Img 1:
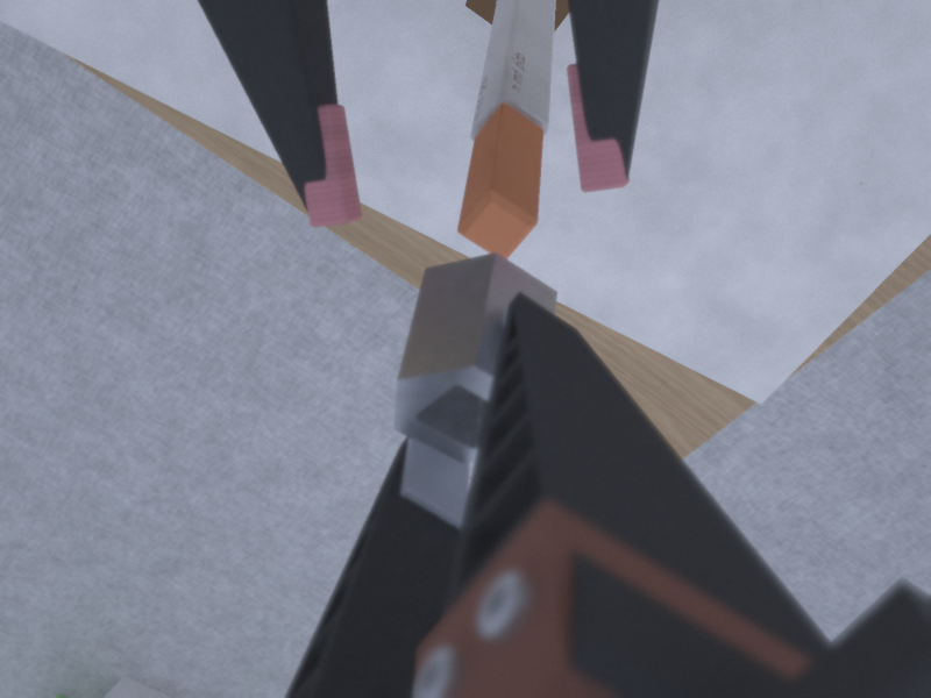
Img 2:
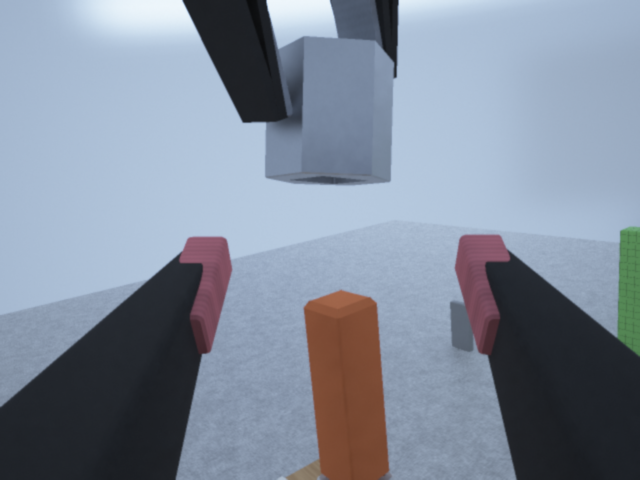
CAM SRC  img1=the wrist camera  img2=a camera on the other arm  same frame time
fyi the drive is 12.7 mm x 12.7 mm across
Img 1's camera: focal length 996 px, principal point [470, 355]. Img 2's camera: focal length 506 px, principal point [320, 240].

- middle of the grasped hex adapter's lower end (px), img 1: [487, 304]
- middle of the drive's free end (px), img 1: [496, 230]
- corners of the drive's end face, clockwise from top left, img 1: [490, 198], [532, 225], [502, 260], [461, 234]
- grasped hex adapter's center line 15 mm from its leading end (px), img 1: [475, 365]
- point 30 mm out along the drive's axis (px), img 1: [486, 312]
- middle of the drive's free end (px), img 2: [339, 298]
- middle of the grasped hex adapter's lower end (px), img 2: [328, 180]
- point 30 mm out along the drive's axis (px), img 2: [327, 169]
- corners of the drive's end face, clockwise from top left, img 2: [307, 300], [341, 289], [371, 297], [337, 309]
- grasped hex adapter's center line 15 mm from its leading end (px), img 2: [330, 112]
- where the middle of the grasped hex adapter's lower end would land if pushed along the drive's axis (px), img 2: [339, 299]
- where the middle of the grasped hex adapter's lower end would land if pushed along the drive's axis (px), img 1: [496, 229]

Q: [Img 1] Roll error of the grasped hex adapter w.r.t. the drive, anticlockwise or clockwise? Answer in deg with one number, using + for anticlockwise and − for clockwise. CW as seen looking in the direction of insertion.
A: -3

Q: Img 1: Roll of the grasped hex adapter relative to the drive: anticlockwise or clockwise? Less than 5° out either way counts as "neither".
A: neither

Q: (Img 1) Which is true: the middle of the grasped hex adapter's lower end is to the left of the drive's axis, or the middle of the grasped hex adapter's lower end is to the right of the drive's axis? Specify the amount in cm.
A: 0.0 cm

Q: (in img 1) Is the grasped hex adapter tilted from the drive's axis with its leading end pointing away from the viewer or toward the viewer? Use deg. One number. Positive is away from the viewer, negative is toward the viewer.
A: -12
